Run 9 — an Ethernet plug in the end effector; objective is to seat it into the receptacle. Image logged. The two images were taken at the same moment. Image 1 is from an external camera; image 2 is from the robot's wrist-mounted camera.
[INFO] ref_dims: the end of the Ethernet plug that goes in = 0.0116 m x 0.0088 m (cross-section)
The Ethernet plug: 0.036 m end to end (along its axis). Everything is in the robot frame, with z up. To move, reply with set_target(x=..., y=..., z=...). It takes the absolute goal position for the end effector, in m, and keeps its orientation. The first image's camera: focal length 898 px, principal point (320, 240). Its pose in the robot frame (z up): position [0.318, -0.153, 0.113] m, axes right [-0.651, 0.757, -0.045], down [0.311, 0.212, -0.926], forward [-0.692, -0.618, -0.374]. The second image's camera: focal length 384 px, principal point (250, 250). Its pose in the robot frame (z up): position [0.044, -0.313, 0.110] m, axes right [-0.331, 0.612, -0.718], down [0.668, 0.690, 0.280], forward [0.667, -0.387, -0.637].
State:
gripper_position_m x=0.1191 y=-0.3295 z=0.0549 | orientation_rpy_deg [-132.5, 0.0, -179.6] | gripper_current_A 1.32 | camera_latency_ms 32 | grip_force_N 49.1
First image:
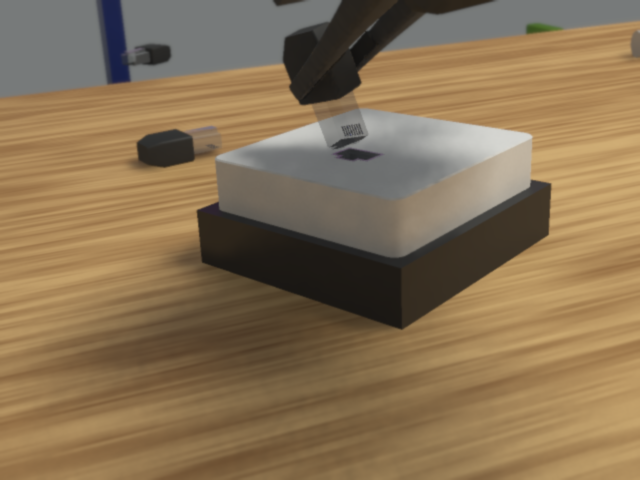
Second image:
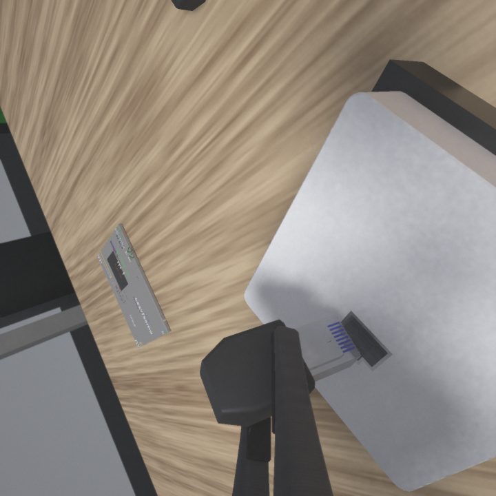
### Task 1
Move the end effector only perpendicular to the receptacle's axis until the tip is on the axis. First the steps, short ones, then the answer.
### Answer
Now at x=0.1191 y=-0.3295 z=0.0549
Move by x=-0.0008 y=0.0029 z=0.0000
x: 0.1191 - 0.0008 = 0.1183
y: -0.3295 + 0.0029 = -0.3266
z: 0.0549 + 0.0000 = 0.0549
Answer: set_target(x=0.1183, y=-0.3266, z=0.0549)
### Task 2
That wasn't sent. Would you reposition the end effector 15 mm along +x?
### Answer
set_target(x=0.1341, y=-0.3295, z=0.0549)
